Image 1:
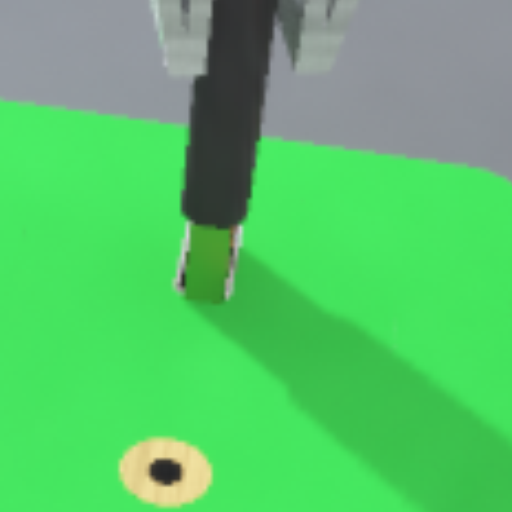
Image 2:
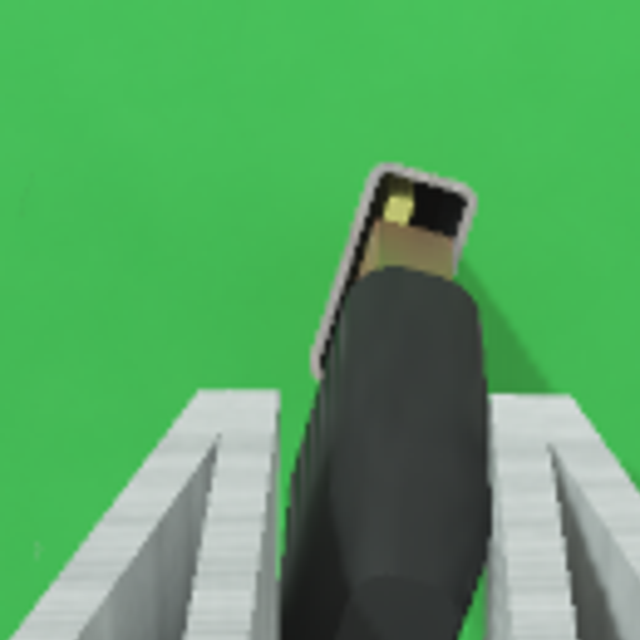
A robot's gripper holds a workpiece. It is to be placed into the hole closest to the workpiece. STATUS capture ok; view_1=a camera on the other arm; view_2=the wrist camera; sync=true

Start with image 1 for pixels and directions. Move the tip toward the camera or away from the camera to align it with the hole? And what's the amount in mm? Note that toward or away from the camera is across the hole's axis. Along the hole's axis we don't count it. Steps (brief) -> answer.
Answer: Image 1: tip at (208, 269), hole at (208, 257)
Image 2: tip at (385, 321), hole at (392, 284)
Let g be the gap along the axis, d the offset away from image 1's camera, and s the offset to the right in image 1
s ≈ 0.2 mm
In image 1 it looks -1.3 mm out along the axis: 0.77 g + 0.64 d = -1.3
In image 2 it looks 2.1 mm out along the axis: 0.35 g - 0.91 d + 0.22 s = 2.1
Solving: g = 0.1 mm, d = -2.2 mm
Answer: Away, 2.2 mm
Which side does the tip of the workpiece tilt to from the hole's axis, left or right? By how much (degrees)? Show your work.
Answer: Tip at (208, 269)
30 mm back along its center line: (235, 48)
If it were straight, that would be at (235, 48)
The difference has a component of 0.0 px right
At about 9.75 px/mm, that's 0.0 / 9.75 = 0.0 mm
Its back end leans asin(0.0 / 30) = 0° that way
Answer: 0°
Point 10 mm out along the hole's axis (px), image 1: (217, 188)
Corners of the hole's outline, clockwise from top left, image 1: (193, 219), (238, 225), (224, 297), (178, 290)
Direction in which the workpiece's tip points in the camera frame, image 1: [-0.04, 0.73, 0.68]
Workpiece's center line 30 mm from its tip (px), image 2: (381, 560)
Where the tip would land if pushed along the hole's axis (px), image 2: (385, 320)
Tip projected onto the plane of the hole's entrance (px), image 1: (208, 270)
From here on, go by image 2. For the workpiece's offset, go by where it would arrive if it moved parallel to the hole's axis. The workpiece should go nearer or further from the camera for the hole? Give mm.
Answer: Nearer, 2.2 mm.
